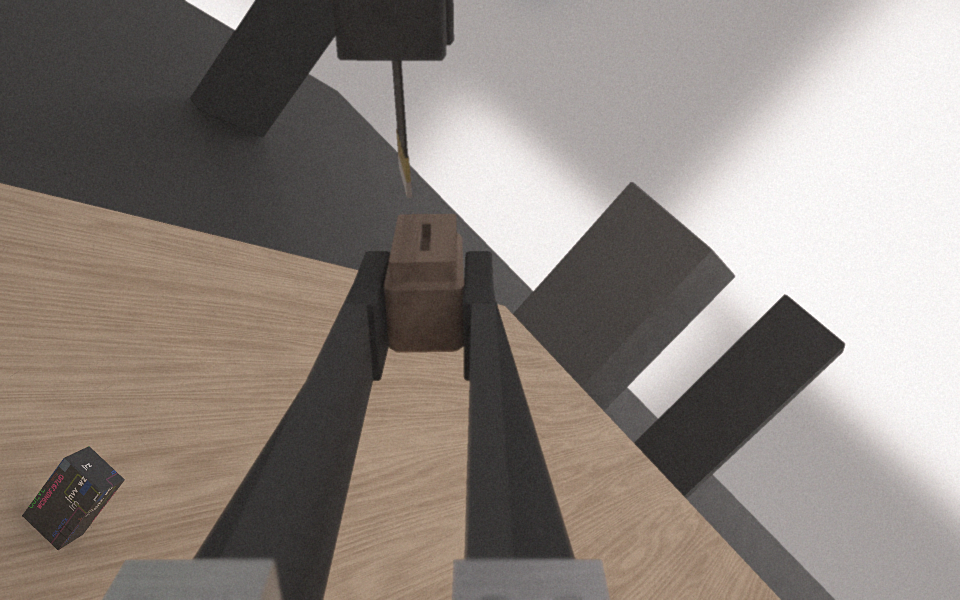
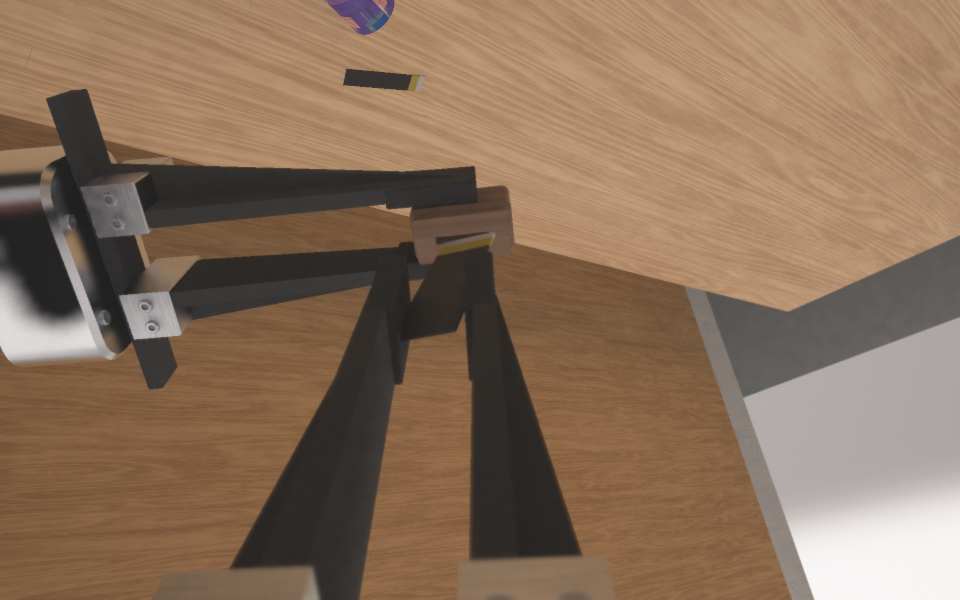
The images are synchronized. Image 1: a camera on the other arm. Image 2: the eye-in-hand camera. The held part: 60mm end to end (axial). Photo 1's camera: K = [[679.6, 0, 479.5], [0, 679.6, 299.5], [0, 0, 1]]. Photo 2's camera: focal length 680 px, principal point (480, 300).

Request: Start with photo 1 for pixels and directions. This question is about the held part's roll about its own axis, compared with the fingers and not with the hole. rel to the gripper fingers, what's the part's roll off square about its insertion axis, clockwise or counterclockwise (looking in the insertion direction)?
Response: counterclockwise
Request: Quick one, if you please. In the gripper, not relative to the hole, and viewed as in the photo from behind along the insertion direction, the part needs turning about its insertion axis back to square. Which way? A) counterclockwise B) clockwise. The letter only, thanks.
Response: B
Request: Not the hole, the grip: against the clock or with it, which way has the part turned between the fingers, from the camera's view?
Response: against
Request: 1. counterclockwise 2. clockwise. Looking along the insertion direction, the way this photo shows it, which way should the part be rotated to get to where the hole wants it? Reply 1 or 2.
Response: 2
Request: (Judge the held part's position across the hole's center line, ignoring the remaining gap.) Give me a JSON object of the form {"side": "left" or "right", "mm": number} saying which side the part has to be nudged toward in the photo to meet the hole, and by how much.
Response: {"side": "right", "mm": 4.3}
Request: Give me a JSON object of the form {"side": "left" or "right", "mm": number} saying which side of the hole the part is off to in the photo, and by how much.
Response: {"side": "left", "mm": 4.3}
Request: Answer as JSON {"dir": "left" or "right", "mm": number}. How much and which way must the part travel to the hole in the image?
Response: {"dir": "right", "mm": 4.3}
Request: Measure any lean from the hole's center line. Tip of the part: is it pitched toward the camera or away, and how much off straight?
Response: Away, 10°
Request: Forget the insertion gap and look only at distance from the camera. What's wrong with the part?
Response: Too far from the camera.
